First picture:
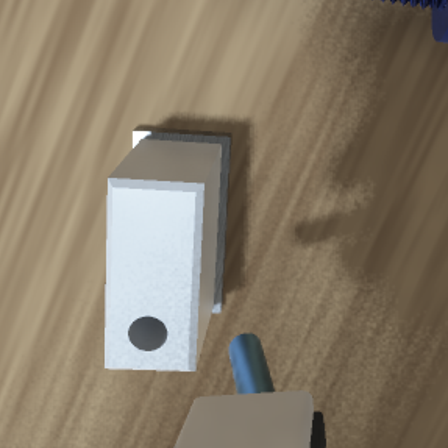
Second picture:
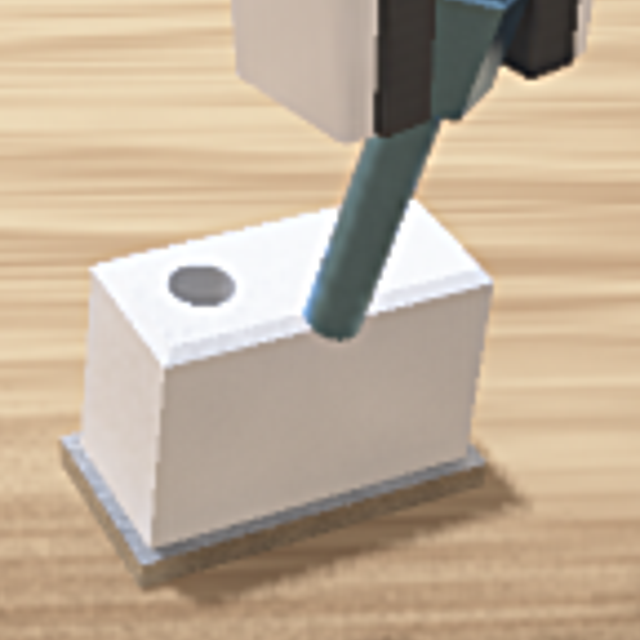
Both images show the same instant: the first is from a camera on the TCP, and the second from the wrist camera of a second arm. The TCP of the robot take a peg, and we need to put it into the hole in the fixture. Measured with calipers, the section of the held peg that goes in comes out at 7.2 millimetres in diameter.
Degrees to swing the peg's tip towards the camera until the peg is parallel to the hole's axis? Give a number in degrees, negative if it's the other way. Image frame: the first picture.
5
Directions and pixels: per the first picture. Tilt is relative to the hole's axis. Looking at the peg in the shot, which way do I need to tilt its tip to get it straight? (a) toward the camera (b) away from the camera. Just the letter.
a
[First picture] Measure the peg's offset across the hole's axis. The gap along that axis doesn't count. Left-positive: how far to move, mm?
21.8 mm
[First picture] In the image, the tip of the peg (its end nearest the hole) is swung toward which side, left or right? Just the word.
left
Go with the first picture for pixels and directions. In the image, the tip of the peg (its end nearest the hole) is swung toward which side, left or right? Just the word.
left
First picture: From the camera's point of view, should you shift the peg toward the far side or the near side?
The far side
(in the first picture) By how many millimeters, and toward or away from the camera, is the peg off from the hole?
9.4 mm toward the camera.
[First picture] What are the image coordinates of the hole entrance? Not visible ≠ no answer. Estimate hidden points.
(147, 333)
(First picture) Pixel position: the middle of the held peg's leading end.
(245, 348)
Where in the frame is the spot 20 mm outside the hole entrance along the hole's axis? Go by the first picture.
(124, 390)
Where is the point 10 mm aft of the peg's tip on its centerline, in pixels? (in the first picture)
(251, 375)
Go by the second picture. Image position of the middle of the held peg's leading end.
(332, 316)
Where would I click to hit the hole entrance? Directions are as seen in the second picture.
(201, 285)
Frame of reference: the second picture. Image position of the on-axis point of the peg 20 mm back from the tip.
(377, 200)
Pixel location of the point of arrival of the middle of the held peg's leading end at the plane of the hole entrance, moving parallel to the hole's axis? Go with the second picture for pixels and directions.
(323, 389)
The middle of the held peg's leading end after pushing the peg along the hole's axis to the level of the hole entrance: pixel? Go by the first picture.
(249, 320)
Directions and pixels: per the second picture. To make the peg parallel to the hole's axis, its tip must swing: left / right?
right
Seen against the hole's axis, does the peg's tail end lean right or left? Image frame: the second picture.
right
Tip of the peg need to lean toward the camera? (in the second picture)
Yes
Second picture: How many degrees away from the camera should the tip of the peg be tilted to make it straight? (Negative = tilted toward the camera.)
-10°
